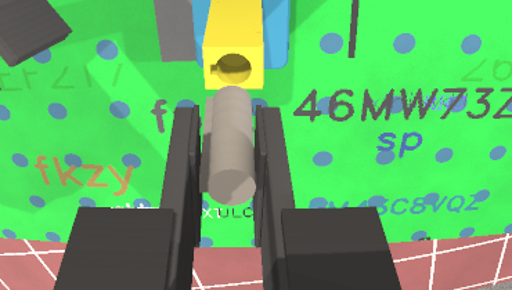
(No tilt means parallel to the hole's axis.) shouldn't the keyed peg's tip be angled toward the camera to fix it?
yes

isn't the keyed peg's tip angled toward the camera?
no

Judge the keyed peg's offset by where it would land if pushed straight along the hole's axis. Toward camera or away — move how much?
4.4 mm away from the camera.

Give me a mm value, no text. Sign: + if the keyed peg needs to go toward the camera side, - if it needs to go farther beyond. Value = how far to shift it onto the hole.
-4.4

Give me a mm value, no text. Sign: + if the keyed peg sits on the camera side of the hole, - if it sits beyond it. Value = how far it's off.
4.4

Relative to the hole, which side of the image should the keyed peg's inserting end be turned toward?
Right

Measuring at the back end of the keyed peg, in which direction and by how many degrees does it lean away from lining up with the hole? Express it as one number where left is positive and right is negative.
-1.8°
